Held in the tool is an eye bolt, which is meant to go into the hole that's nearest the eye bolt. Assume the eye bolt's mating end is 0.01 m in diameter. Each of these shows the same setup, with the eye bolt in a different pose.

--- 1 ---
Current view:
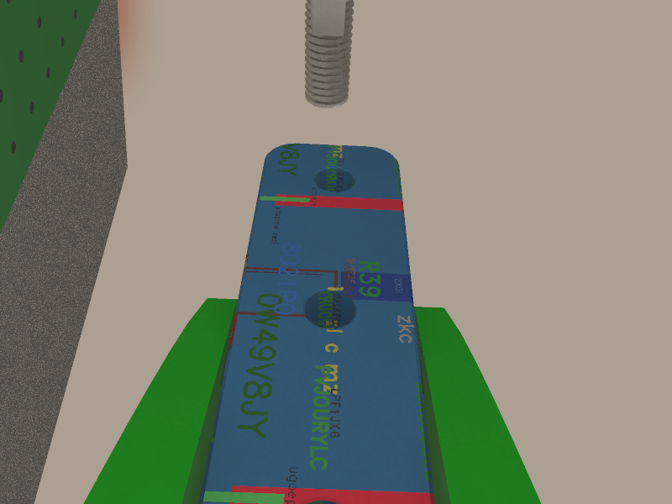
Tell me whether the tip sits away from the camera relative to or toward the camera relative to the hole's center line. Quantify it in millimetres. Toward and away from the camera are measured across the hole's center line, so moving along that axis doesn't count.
0.6 mm toward
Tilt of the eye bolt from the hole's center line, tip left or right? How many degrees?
0°
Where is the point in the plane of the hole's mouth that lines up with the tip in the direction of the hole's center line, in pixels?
[323, 179]
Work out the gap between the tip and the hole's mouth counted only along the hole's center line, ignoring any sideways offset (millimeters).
22.7

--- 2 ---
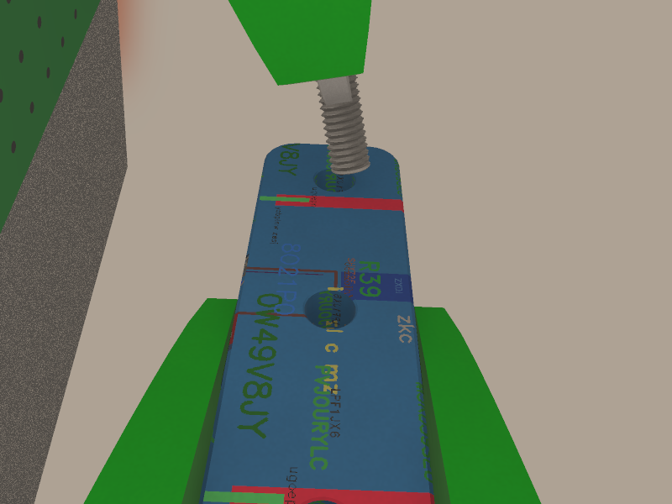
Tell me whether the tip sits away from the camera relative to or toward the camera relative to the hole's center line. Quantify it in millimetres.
1.3 mm toward
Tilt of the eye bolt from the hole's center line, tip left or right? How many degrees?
12° right
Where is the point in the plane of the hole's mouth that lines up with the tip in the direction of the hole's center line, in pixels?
[349, 182]
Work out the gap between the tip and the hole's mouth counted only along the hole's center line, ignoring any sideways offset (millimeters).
4.3
